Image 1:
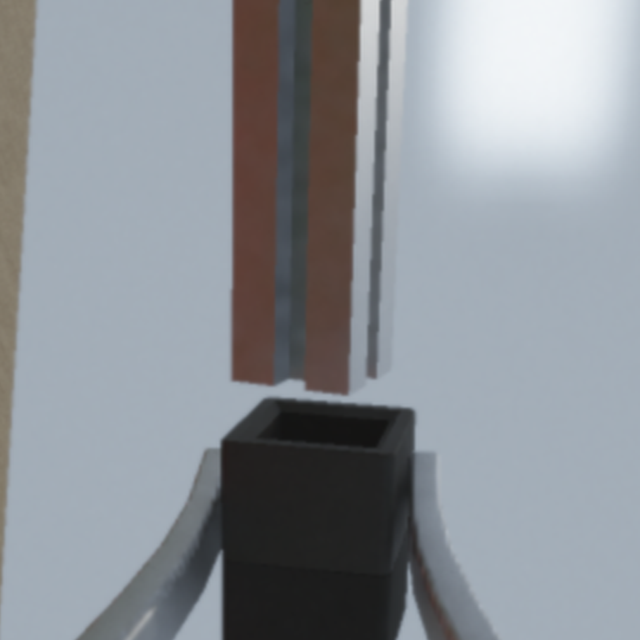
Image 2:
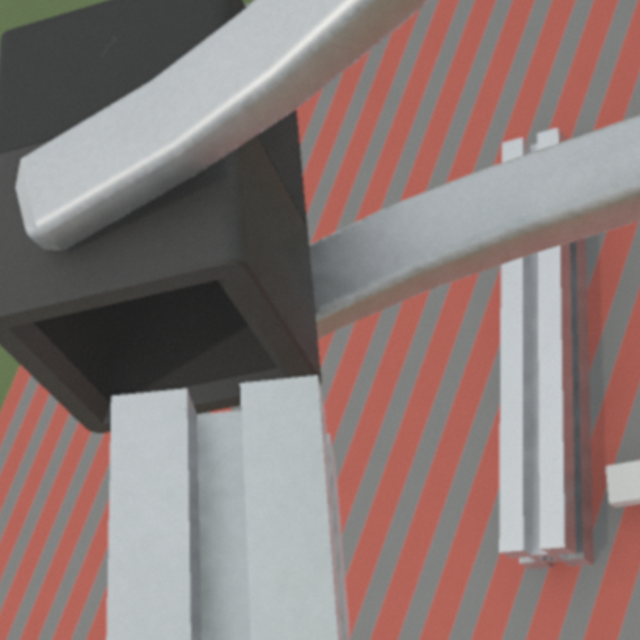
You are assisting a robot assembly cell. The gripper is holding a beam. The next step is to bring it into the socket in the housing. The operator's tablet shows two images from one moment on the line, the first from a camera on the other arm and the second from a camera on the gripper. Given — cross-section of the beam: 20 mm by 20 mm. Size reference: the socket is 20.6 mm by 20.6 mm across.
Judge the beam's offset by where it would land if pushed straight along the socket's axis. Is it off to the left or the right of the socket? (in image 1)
left
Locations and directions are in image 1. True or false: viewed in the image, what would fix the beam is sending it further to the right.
True
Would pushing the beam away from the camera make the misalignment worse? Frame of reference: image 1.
No
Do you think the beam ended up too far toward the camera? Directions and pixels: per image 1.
Yes
